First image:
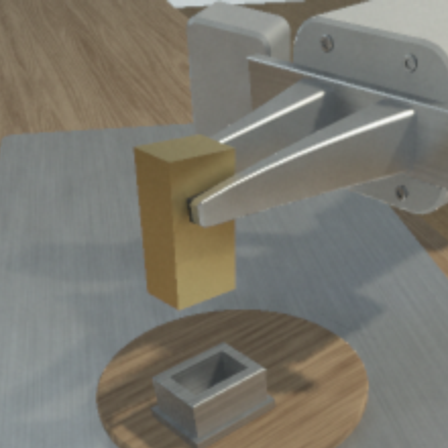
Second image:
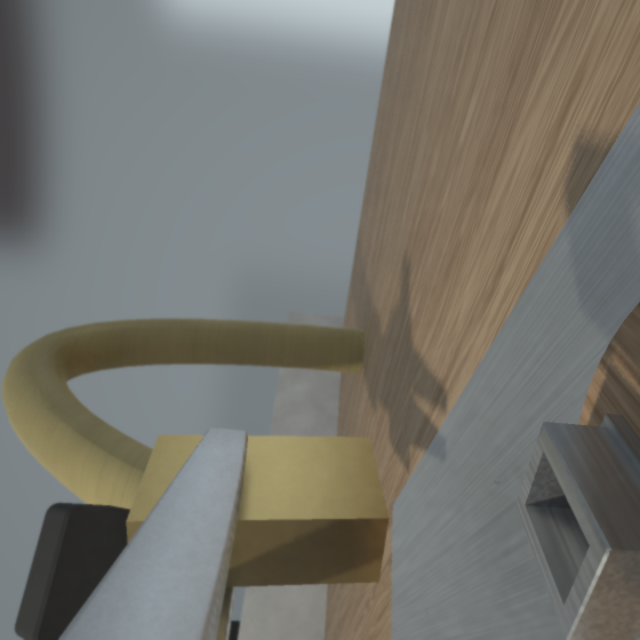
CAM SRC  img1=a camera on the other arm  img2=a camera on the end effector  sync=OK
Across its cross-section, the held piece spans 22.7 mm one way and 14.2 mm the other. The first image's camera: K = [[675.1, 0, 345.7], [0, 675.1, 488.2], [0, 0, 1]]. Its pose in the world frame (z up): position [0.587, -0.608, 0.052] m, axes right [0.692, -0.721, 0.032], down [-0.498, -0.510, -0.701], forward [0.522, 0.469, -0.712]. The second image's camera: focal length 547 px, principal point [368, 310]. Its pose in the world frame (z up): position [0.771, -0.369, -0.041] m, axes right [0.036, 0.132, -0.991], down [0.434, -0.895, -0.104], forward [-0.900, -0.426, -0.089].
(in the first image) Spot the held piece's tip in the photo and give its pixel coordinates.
[192, 290]
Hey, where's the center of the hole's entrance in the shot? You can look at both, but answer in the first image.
[209, 372]
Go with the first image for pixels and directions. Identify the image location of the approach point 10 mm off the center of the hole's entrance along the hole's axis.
[206, 347]
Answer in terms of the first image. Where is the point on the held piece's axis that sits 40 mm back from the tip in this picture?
[185, 151]
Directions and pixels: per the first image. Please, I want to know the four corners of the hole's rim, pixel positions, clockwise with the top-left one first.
[169, 376], [222, 350], [248, 367], [195, 395]
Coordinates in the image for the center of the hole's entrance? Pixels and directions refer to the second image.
[552, 522]
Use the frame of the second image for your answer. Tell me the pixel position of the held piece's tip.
[374, 504]
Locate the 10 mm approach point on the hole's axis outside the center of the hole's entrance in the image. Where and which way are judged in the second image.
[501, 519]
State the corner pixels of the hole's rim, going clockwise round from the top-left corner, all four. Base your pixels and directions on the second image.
[543, 451], [589, 545], [563, 605], [524, 505]
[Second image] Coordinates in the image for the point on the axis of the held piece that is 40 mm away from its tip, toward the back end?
[151, 506]
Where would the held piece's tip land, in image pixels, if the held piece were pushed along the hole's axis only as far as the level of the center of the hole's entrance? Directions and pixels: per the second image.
[543, 516]
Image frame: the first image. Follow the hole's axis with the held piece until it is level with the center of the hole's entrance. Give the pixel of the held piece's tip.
[205, 379]
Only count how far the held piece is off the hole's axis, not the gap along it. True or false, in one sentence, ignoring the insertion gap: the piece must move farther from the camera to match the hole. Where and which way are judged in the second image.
False, it must not move farther from the camera.
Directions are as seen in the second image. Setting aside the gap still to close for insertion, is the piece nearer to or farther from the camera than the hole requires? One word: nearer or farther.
farther
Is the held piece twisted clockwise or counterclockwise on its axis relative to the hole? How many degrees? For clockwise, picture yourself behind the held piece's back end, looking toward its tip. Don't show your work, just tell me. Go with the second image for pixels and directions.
counterclockwise, 4°
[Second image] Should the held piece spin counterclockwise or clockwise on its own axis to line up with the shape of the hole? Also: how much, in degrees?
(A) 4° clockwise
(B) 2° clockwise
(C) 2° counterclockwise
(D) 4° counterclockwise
A
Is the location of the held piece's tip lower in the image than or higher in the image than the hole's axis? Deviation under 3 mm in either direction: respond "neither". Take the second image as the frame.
neither
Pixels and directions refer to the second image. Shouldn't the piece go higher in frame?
No
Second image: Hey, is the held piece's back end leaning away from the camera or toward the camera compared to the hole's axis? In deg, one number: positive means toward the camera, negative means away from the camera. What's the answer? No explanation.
3
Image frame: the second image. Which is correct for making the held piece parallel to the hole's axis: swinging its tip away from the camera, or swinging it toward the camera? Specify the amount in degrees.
toward, 3°
